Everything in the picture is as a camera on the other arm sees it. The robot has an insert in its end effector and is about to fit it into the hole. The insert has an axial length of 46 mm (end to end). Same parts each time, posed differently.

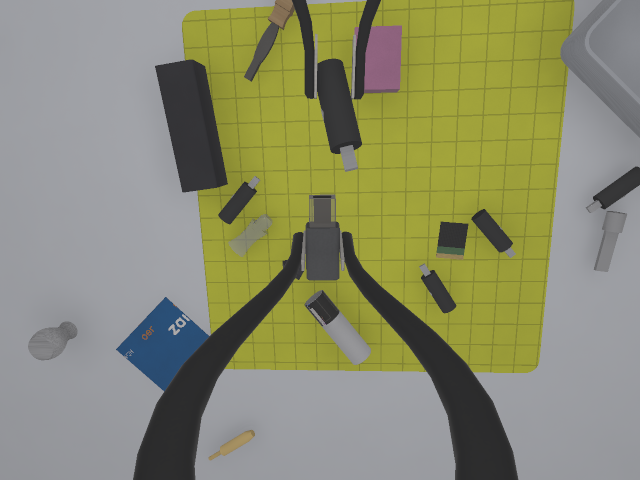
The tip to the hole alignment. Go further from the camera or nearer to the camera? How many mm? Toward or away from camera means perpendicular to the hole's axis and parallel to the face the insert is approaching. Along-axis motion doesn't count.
22.4 mm nearer
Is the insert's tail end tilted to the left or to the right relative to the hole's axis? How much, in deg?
12° left
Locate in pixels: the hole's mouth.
(322, 196)

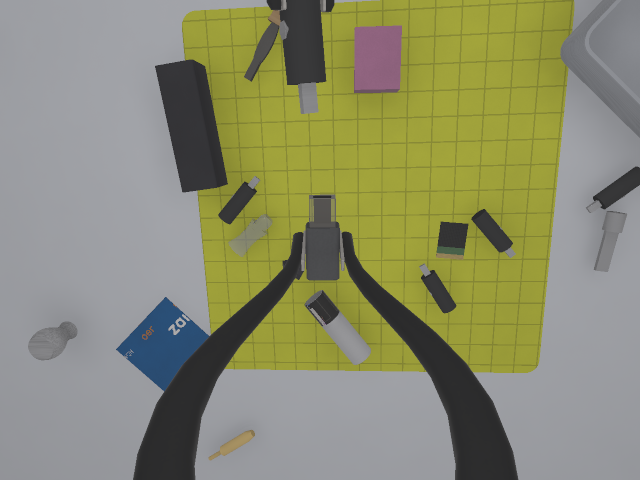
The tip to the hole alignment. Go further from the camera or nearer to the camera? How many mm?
0.1 mm nearer
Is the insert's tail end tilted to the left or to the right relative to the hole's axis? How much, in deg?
4° left
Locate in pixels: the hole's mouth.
(322, 196)

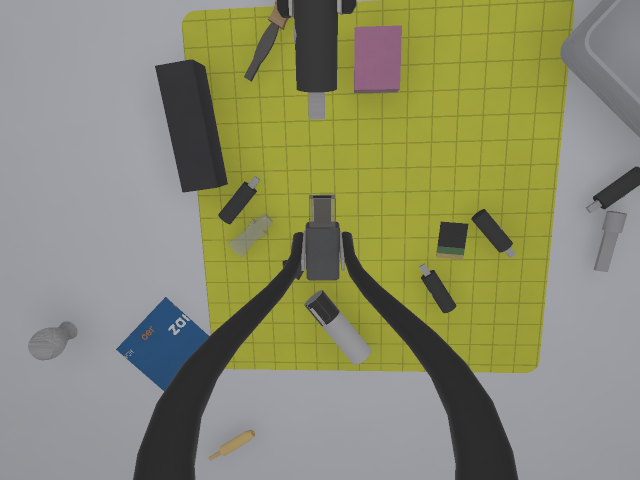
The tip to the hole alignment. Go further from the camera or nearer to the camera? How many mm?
0.9 mm further
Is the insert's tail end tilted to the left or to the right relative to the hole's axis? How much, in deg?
0°
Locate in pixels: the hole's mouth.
(322, 196)

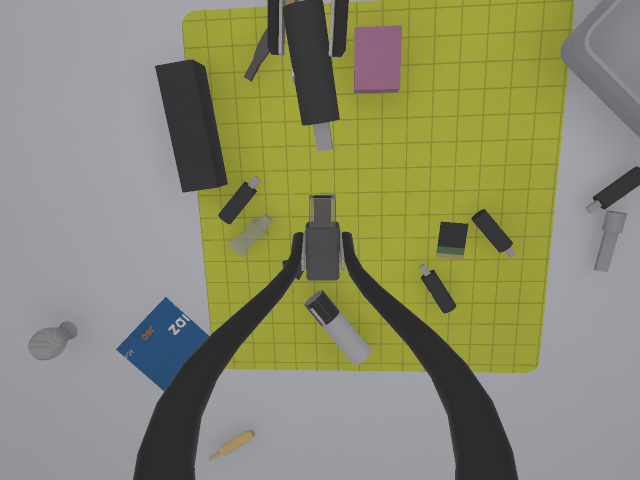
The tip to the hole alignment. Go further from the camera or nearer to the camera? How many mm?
1.4 mm nearer
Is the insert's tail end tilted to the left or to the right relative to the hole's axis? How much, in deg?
9° left
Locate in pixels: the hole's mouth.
(322, 196)
